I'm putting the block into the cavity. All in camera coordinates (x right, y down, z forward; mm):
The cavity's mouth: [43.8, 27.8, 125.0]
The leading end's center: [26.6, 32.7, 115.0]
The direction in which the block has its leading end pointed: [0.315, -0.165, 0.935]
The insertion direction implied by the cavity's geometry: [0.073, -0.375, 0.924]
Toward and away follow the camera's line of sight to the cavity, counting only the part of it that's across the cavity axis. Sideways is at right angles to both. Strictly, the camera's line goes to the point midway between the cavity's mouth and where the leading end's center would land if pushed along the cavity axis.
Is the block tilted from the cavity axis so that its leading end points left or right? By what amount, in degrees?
right, 9°
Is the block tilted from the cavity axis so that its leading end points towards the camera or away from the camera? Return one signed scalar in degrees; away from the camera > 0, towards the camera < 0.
+16
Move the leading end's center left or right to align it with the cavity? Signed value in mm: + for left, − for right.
-15.6
